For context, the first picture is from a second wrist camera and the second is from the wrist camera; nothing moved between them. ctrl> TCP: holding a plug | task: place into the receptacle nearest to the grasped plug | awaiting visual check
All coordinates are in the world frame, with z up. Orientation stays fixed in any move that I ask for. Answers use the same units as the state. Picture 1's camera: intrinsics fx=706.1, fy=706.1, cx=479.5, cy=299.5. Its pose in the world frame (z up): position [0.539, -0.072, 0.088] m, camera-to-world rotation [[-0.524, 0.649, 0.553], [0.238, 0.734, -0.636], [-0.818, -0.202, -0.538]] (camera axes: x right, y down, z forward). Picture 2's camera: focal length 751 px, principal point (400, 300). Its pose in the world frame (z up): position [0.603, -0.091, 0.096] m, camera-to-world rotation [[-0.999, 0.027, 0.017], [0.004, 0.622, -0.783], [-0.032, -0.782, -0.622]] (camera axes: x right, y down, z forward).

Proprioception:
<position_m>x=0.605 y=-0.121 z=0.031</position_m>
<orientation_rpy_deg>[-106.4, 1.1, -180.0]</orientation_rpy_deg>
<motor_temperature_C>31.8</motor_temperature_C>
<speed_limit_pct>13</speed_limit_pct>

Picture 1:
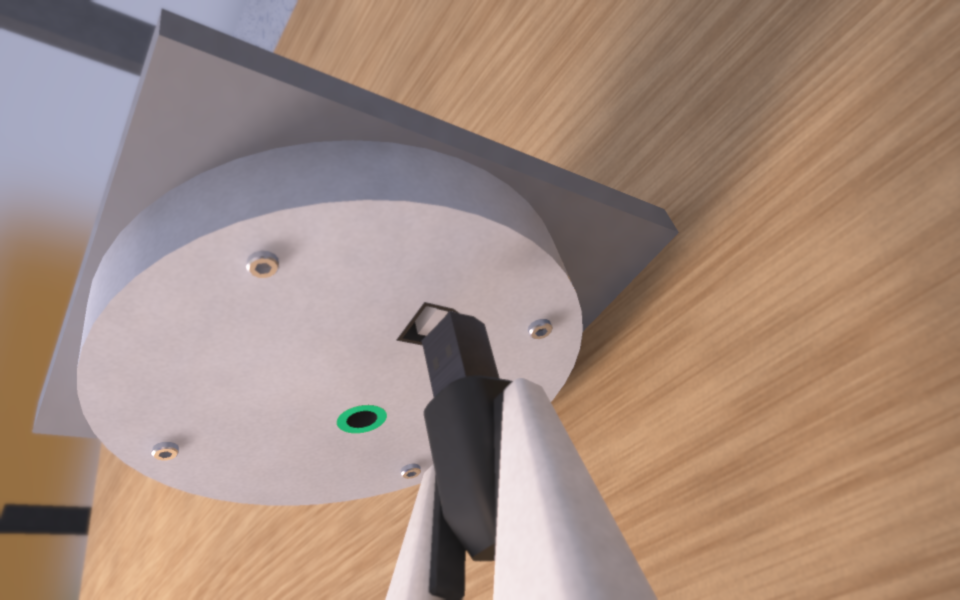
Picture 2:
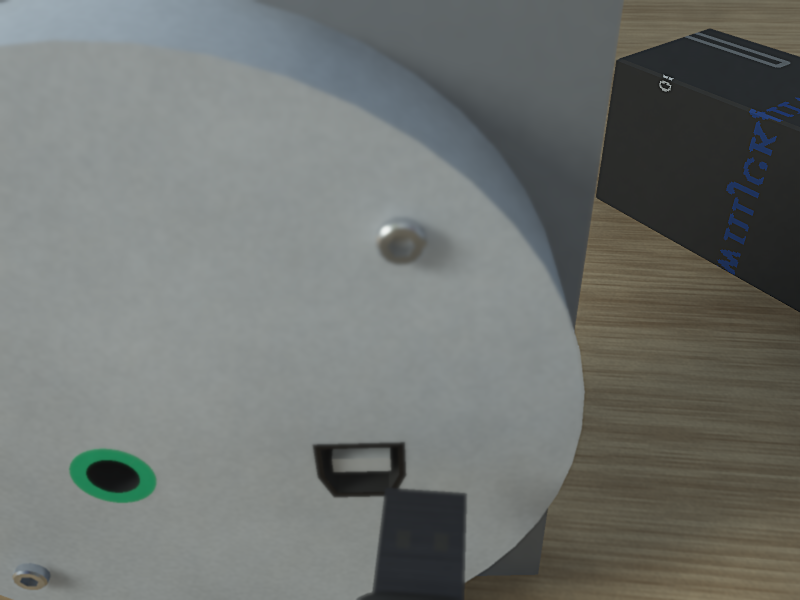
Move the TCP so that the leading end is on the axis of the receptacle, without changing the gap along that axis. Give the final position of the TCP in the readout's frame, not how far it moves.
x=0.612 y=-0.121 z=0.029
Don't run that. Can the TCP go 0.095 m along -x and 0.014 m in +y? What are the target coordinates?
x=0.510 y=-0.107 z=0.031
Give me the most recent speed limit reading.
13%
